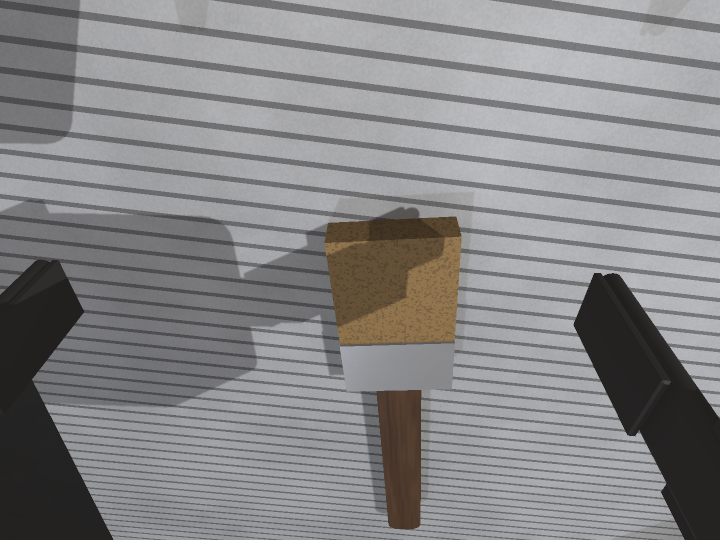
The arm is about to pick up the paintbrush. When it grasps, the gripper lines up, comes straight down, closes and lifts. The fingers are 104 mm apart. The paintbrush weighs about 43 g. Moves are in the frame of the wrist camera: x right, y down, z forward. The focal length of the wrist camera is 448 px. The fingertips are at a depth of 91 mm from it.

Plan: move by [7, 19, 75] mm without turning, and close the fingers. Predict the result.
It's held firmly, and lifts cleanly.
